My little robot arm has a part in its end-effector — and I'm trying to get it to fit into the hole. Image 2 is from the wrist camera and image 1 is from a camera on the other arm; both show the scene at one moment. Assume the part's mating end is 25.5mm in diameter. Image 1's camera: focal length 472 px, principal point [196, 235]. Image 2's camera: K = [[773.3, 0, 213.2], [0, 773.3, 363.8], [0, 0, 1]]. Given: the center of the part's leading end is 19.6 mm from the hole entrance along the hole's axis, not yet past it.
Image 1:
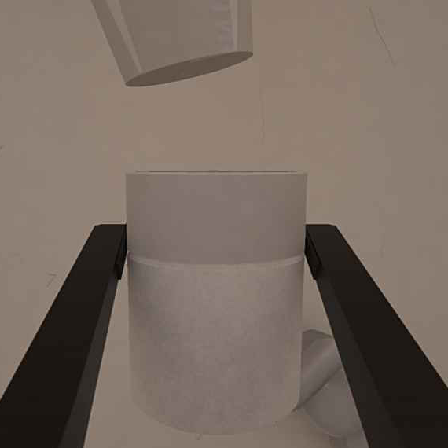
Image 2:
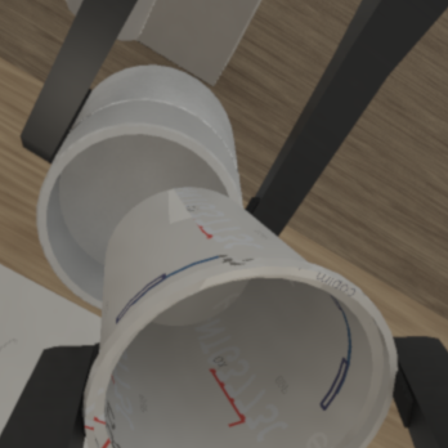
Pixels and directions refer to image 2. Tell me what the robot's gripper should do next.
Tilt the part's back end 13° to the left and 3° nearer to the camera, pivoting on its leading end. Move the part 0.0078 m to the left and 0.0033 m further from the camera. Then slide it straight in.
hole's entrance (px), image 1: [215, 171]
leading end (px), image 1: [189, 70]
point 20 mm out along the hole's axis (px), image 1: [216, 74]
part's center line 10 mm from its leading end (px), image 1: [177, 16]
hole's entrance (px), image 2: [140, 228]
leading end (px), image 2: [183, 261]
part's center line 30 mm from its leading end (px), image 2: [229, 369]
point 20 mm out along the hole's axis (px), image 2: [133, 275]
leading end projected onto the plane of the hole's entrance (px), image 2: [185, 216]
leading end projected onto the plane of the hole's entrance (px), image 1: [189, 171]
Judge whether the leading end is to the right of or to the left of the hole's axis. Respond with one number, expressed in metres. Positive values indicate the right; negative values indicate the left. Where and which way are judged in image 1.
-0.0055
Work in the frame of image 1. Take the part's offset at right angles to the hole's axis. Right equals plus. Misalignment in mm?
-5.5 mm
